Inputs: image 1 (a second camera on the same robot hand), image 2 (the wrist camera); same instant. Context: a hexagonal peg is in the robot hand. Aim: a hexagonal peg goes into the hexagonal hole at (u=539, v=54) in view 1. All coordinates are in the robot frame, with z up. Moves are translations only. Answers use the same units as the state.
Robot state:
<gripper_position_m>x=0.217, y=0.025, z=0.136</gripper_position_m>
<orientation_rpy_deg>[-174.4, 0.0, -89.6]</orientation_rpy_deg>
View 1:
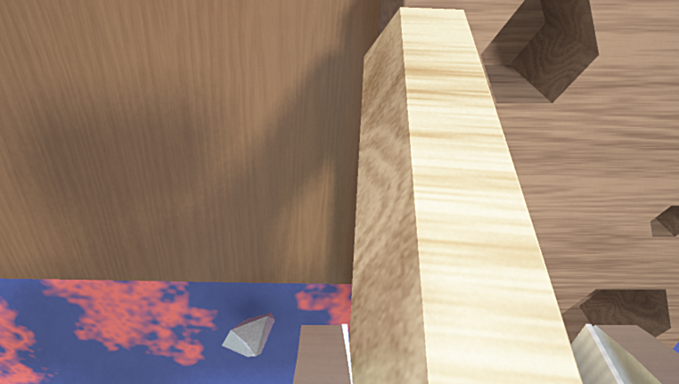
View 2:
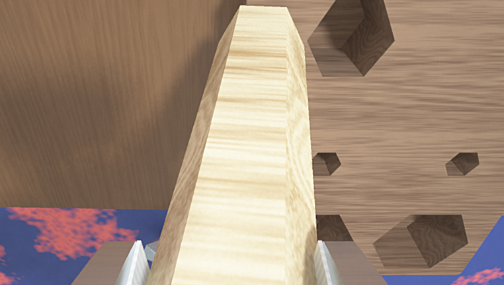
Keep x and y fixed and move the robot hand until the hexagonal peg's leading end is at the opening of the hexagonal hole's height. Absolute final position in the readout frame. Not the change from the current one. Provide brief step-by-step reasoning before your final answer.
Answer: Now at x=0.217, y=0.025, z=0.136
Move by x=0.000, y=0.000, z=-0.005
x: 0.217 + 0.000 = 0.217
y: 0.025 + 0.000 = 0.025
z: 0.136 - 0.005 = 0.131
Final answer: x=0.217, y=0.025, z=0.131
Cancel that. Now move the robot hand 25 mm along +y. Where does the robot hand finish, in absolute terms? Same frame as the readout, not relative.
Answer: x=0.217, y=0.050, z=0.136
